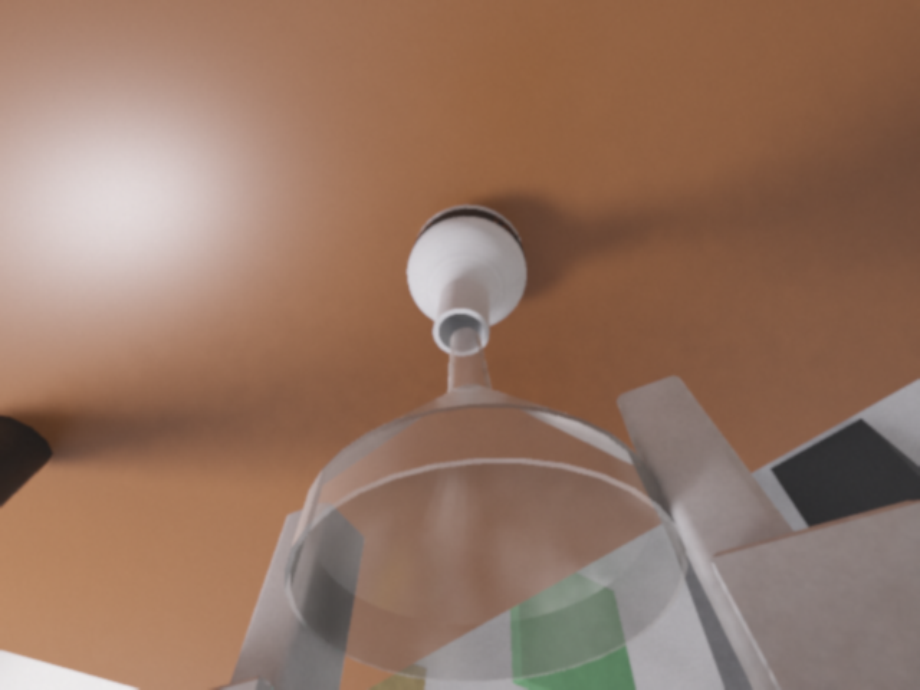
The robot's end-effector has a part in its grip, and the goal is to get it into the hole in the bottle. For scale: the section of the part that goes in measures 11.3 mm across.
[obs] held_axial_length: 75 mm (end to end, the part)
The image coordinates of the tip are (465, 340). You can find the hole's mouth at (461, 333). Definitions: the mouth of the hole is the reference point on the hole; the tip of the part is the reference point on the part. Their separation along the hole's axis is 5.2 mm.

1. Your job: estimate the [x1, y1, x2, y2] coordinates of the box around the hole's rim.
[438, 313, 484, 352]

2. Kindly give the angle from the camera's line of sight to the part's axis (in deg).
32

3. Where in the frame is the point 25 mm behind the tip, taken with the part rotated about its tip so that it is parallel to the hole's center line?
(461, 396)

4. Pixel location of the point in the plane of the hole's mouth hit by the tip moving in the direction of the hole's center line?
(466, 331)

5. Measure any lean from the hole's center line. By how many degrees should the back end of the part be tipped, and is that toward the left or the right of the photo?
5°, toward the left.

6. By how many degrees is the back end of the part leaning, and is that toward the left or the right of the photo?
5°, toward the right.

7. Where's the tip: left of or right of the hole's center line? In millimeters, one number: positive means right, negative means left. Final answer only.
1.6

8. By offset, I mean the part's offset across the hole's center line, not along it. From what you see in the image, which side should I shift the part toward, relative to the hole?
The left

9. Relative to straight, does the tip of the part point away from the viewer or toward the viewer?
away

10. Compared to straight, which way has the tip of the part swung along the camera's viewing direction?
Away from the camera

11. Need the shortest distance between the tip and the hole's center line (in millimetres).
1.8
